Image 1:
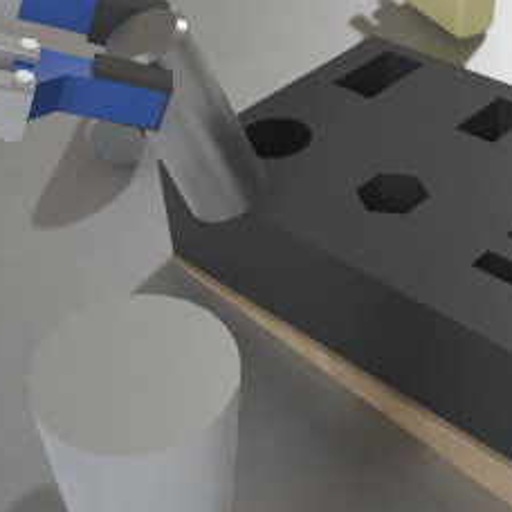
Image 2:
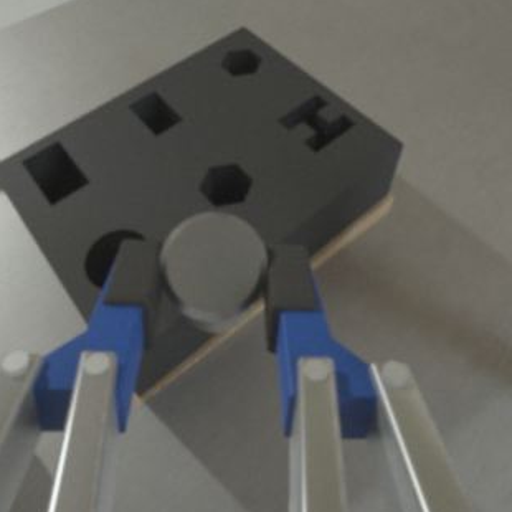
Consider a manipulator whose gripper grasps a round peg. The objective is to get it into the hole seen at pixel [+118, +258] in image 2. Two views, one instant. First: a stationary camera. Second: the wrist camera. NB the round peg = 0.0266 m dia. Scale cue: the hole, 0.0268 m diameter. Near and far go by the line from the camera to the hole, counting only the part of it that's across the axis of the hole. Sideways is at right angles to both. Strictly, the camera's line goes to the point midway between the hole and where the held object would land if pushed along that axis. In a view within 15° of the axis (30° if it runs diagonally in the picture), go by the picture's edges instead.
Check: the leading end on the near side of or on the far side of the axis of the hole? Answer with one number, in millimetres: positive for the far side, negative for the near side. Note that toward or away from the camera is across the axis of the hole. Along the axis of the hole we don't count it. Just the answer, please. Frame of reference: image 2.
-33
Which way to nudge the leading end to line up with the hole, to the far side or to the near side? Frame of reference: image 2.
far side
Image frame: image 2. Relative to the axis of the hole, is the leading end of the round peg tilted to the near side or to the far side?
far side
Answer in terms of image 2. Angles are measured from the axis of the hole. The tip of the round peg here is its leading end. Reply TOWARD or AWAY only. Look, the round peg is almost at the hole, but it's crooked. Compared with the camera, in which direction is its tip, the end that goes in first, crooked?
AWAY
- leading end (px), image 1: (230, 195)
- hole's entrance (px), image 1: (274, 137)
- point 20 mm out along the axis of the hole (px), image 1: (269, 88)
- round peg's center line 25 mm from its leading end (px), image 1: (199, 139)
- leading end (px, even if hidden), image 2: (215, 294)
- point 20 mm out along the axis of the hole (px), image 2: (105, 234)
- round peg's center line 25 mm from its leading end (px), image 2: (215, 285)
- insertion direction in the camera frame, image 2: [0.05, 0.62, 0.78]
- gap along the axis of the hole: 6 mm
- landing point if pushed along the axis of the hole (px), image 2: (216, 300)
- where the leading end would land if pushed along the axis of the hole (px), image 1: (232, 209)
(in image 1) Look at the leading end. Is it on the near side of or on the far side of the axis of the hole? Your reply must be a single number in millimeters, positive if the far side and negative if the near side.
-40
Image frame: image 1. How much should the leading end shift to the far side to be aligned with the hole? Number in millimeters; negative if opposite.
40
